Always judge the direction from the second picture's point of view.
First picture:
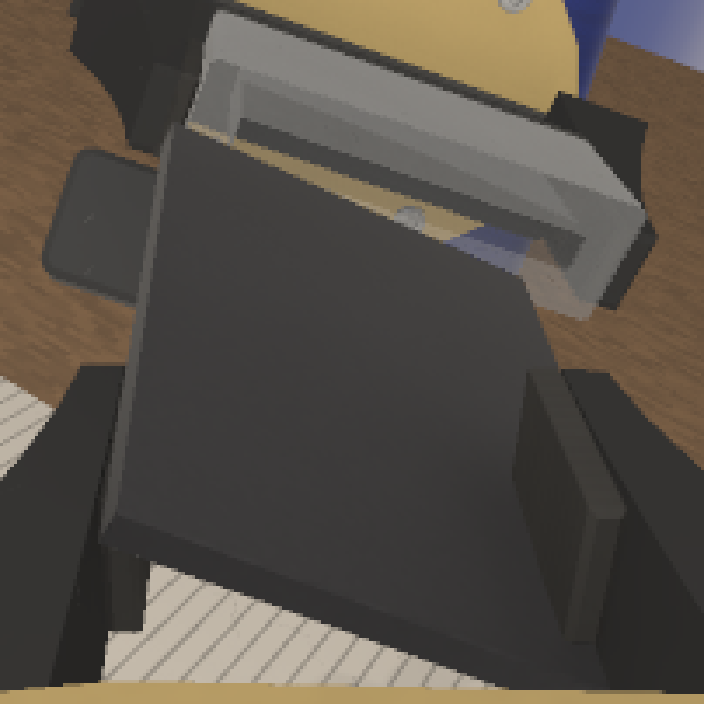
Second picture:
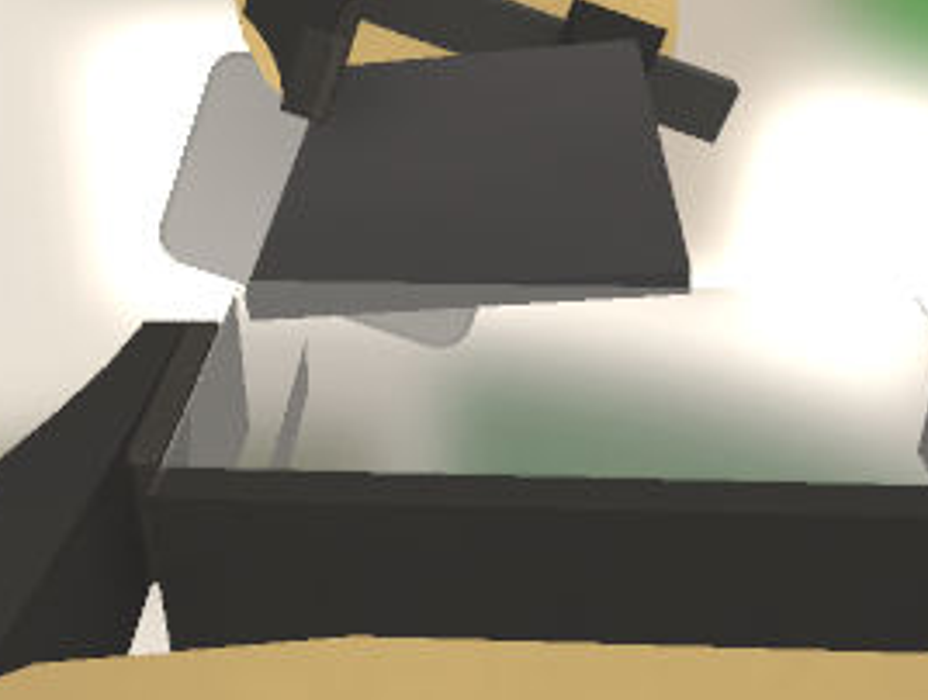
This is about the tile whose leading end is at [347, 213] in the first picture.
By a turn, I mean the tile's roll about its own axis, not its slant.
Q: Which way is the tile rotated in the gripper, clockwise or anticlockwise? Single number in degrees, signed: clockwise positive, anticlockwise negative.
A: -25
